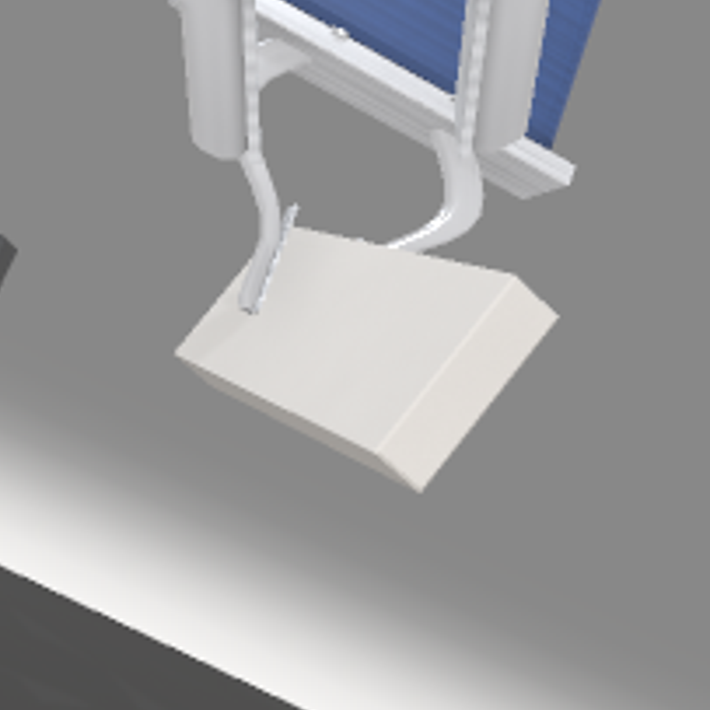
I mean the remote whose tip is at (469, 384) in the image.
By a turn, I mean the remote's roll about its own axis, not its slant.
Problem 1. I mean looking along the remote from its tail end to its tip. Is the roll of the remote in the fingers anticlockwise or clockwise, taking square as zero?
anticlockwise
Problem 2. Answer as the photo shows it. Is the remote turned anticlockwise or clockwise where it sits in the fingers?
clockwise
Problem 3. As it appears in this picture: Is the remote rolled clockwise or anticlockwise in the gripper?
clockwise
